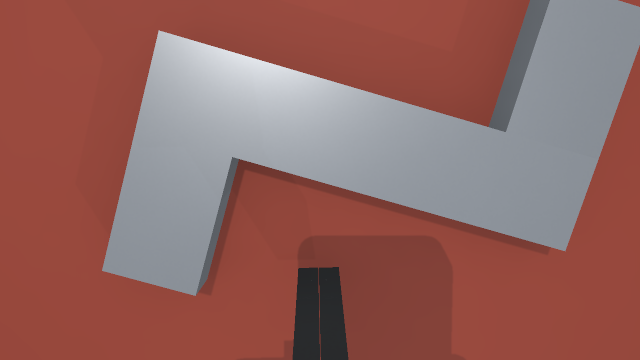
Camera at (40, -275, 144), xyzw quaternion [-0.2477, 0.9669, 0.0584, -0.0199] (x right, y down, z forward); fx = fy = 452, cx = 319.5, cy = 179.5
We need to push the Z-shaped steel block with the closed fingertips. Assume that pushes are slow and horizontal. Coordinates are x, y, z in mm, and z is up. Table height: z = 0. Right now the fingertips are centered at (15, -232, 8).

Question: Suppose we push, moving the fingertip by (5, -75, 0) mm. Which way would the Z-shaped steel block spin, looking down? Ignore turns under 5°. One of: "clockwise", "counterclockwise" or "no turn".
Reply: counterclockwise
